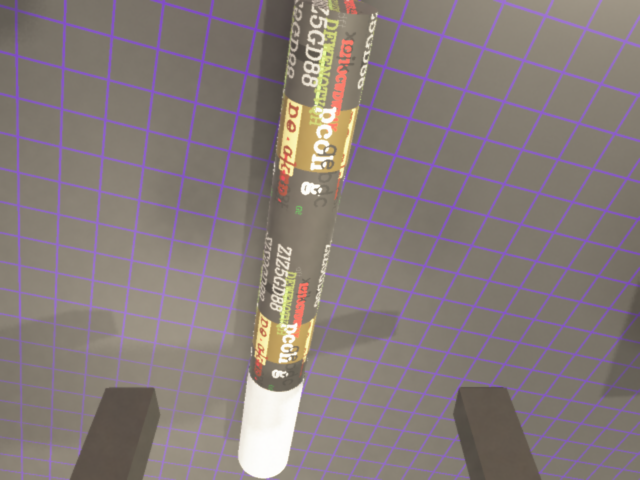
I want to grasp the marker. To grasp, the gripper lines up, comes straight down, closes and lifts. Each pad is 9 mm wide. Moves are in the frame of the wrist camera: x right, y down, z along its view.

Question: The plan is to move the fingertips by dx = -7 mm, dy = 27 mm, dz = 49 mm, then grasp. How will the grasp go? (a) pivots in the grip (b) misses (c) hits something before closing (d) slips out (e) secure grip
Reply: e
